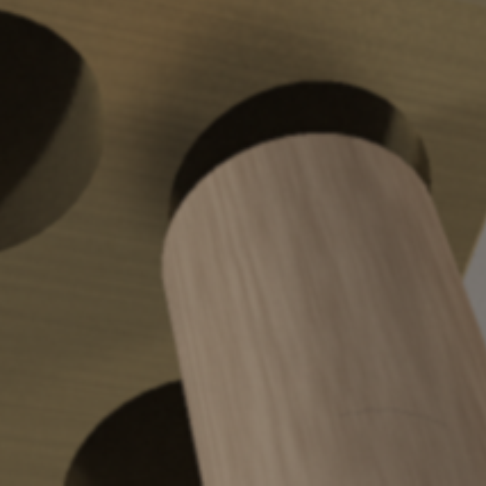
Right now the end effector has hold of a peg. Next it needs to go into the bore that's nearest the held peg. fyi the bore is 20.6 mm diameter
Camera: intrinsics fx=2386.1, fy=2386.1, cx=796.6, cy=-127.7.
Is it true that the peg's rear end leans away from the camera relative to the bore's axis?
Yes
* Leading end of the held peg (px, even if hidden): (297, 234)
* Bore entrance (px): (302, 199)
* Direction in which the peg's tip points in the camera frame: [-0.34, -0.44, 0.83]
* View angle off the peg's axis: 36.2°
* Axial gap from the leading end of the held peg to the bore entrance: 7.7 mm
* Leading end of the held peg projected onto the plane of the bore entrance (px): (277, 187)
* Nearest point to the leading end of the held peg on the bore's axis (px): (323, 247)
